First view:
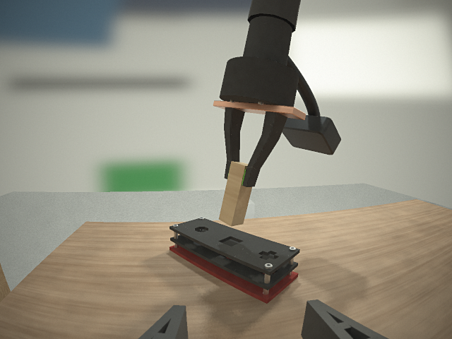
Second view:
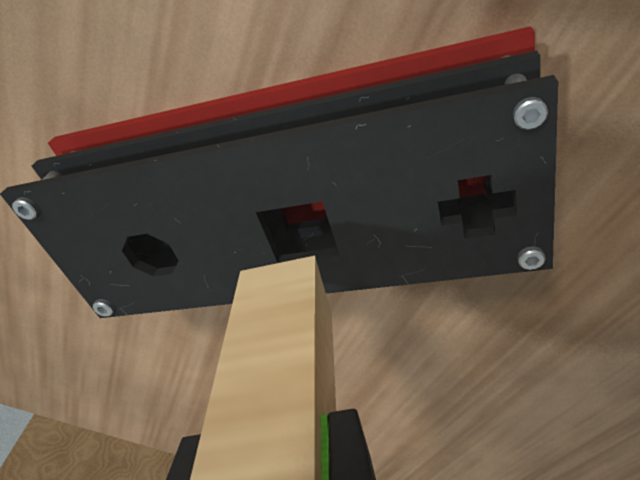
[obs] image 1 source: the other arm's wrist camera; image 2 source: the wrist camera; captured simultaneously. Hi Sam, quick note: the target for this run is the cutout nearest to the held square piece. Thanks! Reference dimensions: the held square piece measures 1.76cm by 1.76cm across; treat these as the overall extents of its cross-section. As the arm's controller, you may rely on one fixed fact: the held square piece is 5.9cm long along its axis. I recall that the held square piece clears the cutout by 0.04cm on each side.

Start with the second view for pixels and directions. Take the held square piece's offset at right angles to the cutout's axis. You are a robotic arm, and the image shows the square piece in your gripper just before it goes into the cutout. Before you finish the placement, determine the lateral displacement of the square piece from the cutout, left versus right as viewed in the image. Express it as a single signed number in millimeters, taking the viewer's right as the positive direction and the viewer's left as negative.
+1 mm
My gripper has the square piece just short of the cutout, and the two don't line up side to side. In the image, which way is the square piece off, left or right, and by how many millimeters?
Right, 1 mm
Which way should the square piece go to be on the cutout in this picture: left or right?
left
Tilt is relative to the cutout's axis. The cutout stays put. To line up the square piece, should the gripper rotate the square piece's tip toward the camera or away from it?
Rotate the tip 11° toward the camera.
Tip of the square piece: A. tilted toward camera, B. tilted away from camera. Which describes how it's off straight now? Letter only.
B
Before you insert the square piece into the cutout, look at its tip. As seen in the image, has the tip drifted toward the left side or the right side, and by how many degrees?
The left side, 5 degrees
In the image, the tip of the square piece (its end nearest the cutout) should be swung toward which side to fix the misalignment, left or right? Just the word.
right
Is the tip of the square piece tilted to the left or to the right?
The tip is tilted to the left.
